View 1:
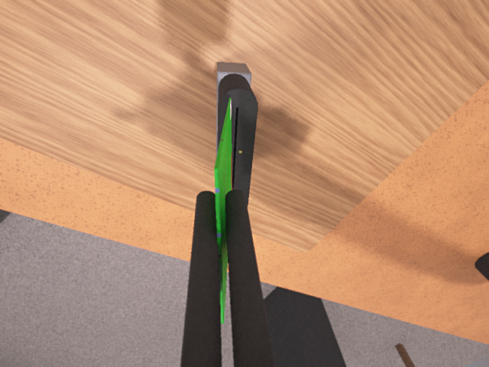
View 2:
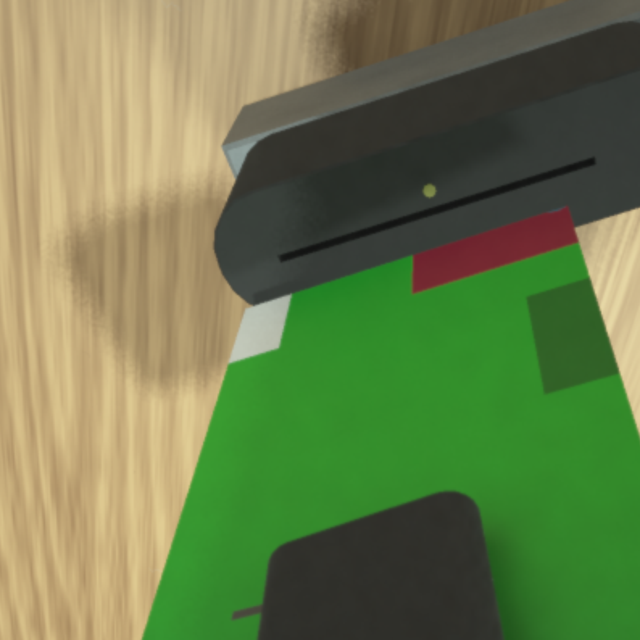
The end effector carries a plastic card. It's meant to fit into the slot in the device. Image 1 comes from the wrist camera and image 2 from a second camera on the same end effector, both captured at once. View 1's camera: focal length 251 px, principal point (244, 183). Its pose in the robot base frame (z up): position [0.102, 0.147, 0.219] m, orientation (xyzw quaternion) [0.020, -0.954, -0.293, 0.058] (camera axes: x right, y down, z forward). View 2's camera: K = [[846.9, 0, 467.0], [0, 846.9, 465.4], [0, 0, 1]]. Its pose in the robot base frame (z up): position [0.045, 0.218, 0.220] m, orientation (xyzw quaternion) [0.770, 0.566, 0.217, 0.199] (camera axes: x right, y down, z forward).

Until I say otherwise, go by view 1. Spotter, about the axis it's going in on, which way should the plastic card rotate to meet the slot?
Clockwise
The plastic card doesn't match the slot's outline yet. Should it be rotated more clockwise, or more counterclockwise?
It should be rotated more clockwise.
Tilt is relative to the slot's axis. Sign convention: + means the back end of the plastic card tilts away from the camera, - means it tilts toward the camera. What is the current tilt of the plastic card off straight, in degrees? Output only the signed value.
-6
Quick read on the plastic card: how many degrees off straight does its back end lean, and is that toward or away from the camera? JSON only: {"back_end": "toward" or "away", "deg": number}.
{"back_end": "toward", "deg": 6}
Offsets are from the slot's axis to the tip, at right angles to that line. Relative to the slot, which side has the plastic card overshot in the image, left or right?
Left
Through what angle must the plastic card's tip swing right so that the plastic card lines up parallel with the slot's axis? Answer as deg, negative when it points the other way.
-4
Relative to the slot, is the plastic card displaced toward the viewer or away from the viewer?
Toward the viewer
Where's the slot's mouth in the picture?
(234, 151)
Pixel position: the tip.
(230, 147)
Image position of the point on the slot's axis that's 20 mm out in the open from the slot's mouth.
(237, 168)
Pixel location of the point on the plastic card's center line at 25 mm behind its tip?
(229, 165)
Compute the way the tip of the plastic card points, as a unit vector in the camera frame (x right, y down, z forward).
[-0.01, -0.48, 0.88]
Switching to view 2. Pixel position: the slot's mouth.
(435, 210)
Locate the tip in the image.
(402, 260)
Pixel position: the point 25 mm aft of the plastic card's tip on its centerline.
(398, 346)
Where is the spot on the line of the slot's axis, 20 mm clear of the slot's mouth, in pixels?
(446, 252)
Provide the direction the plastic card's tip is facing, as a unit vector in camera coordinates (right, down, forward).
[-0.04, -0.65, 0.76]
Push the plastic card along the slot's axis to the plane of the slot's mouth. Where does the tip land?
(399, 241)
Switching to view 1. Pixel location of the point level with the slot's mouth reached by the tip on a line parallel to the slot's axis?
(230, 140)
